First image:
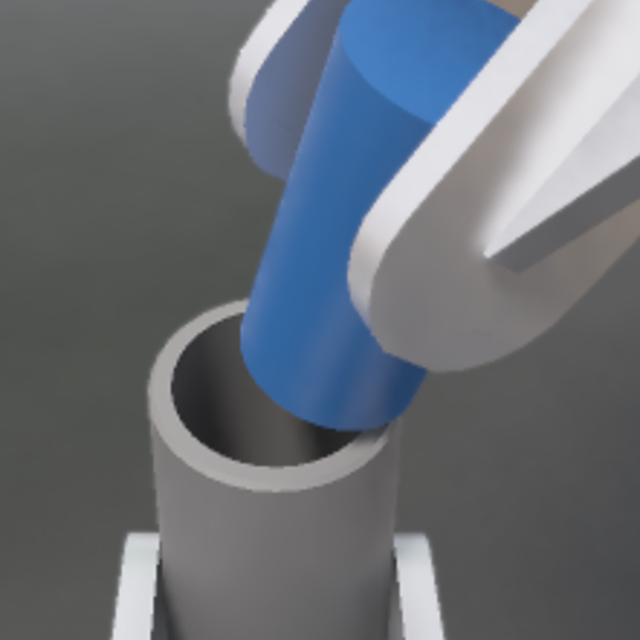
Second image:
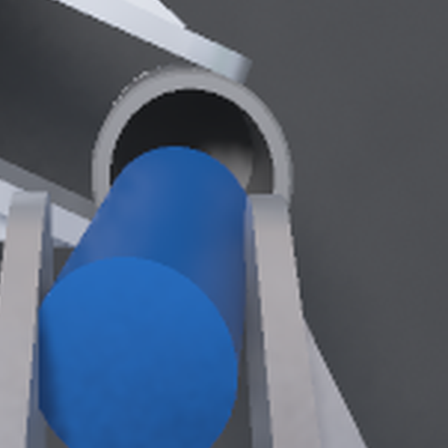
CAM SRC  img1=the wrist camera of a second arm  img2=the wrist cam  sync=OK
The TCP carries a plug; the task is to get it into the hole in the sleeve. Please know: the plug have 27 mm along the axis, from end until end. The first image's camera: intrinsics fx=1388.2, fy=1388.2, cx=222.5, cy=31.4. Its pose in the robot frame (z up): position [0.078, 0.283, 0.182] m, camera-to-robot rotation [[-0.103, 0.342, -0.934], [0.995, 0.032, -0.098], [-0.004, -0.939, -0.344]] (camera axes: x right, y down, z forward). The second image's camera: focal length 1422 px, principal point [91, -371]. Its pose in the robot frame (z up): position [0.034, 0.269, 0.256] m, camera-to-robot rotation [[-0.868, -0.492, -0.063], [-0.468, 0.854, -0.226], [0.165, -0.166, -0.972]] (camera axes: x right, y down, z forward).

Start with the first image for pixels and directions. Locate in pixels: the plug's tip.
[329, 353]
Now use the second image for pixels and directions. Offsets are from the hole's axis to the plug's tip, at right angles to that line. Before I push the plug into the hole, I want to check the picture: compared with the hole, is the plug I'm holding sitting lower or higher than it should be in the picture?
lower
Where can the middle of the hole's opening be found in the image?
[191, 175]
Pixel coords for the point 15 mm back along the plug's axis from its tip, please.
[155, 293]
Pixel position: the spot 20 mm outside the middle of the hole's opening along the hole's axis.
[199, 199]
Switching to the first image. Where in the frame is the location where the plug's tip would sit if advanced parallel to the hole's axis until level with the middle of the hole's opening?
[328, 380]
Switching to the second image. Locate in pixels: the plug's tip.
[178, 222]
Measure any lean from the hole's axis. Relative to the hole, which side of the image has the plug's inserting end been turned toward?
Right
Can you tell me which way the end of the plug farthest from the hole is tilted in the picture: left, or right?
Left
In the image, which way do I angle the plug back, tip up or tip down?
Tip down
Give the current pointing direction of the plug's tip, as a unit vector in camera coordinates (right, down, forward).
[0.18, 0.04, 0.98]
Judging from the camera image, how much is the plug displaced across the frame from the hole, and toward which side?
1.3 mm toward the left
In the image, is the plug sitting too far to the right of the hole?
No
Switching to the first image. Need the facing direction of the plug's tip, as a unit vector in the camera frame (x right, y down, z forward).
[-0.24, 0.78, 0.57]
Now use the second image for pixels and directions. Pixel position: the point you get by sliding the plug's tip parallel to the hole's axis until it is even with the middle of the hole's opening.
[178, 219]
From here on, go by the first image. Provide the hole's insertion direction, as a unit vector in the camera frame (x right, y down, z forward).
[0.03, 0.84, 0.55]
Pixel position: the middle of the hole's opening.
[274, 383]
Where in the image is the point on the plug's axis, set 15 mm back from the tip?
[395, 202]
